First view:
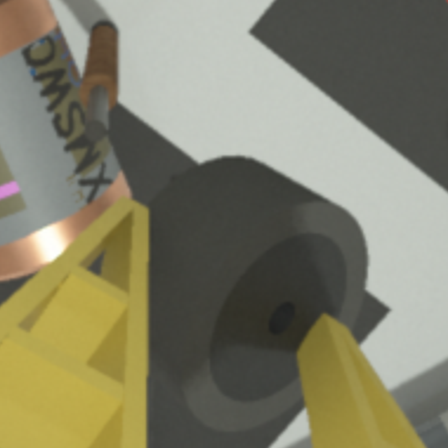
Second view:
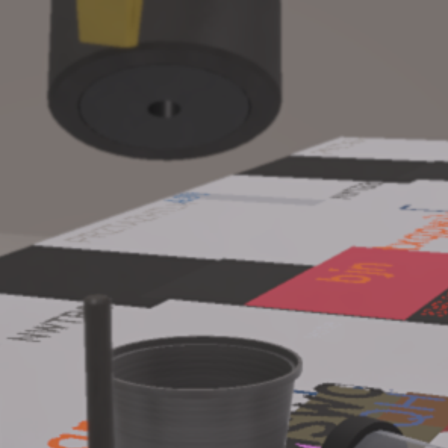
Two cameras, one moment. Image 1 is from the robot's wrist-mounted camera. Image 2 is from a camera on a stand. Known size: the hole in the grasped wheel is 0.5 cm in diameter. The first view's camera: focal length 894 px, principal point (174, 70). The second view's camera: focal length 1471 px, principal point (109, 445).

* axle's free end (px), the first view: (95, 132)
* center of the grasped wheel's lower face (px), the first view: (202, 259)
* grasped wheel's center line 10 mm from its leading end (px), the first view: (245, 291)
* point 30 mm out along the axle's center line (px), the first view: (89, 188)
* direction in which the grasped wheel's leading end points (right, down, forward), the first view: [-0.60, -0.30, 0.74]
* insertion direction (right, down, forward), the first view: [-0.06, -0.20, 0.98]
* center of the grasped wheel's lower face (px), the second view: (164, 109)
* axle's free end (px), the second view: (97, 297)
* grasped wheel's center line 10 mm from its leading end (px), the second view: (165, 49)
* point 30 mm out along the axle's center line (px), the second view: (91, 79)
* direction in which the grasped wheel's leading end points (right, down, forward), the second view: [-0.02, 0.96, -0.28]
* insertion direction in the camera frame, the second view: [0.02, 0.95, 0.32]
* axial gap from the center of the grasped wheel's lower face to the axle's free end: 23.9 mm
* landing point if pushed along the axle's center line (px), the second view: (165, 267)
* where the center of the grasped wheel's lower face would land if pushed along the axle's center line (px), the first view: (190, 205)
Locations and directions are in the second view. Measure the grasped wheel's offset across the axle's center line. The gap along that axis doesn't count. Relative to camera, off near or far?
Far
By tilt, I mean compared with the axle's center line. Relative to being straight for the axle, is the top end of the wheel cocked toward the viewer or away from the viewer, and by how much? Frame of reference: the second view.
Away from the viewer, 35°
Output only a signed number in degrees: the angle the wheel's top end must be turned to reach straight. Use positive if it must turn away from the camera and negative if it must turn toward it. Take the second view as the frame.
-35
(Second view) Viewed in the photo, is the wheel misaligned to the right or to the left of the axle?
Right
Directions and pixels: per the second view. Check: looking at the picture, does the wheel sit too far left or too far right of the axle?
Too far right
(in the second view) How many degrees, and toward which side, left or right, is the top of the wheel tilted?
2 degrees, right
